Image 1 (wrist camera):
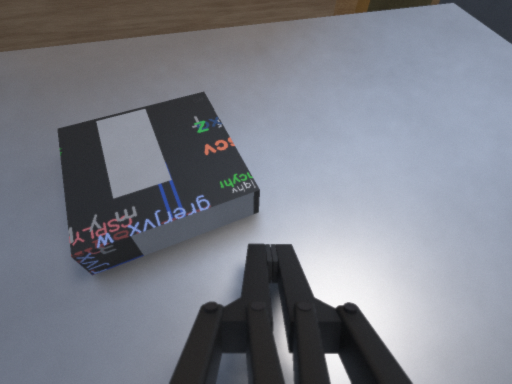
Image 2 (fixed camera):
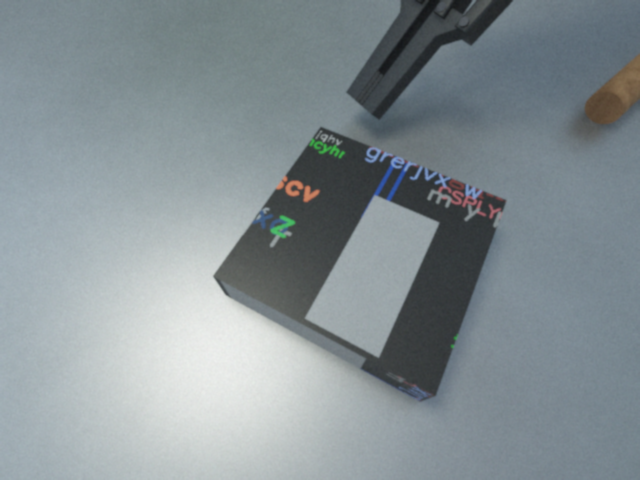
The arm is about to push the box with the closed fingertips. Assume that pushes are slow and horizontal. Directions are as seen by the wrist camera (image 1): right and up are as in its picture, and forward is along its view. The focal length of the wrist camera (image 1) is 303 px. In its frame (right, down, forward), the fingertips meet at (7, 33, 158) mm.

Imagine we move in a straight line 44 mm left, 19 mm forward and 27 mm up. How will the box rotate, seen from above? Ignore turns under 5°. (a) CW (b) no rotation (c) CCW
b
